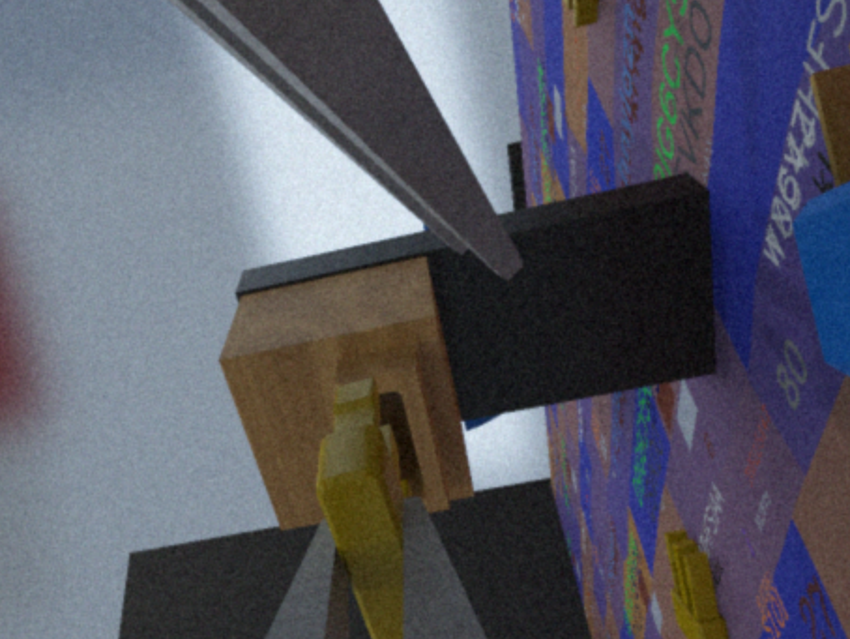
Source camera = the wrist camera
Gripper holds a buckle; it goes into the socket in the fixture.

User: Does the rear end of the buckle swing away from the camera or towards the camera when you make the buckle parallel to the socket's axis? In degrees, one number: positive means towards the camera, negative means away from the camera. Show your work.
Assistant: Leading end at (375, 440)
30 mm back along its center line: (377, 533)
If it were straight, that would be at (375, 543)
The difference has a component of 10.1 px towards the camera
At about 4.55 px/mm, that's 10.1 / 4.55 = 2.2 mm
Its rear end leans asin(2.2 / 30) = 4° that way, so its leading end points away from the camera
Answer: -4
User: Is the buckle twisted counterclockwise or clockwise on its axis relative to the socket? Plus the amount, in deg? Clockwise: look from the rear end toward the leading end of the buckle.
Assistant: counterclockwise, 3 degrees
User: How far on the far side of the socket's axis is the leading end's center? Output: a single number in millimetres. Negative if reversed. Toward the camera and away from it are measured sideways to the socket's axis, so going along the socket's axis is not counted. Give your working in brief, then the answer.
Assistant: Leading end at (375, 440), socket at (395, 449)
Gap along the axis ≈ 22.6 mm
Pushed straight in, it lands at (374, 383)
Its miss has a component of 66.9 px towards the camera
Scale that way ≈ 3.58 px/mm
Offset = 66.9 / 3.58 = 18.7 mm
Answer: -18.7
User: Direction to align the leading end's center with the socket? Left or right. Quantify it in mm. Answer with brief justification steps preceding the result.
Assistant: Leading end at (375, 440), socket at (395, 449)
Gap along the axis ≈ 22.6 mm
Pushed straight in, it lands at (374, 383)
Its miss has a component of 18.9 px left
Scale that way ≈ 4.27 px/mm
Offset = 18.9 / 4.27 = 4.4 mm
Answer: right, 4.4 mm
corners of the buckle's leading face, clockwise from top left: (336, 387), (374, 376), (411, 490), (375, 499)
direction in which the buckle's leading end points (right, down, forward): [0.01, -0.39, 0.92]
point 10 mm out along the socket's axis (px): (396, 475)
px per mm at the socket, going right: 4.2
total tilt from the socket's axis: 4 degrees
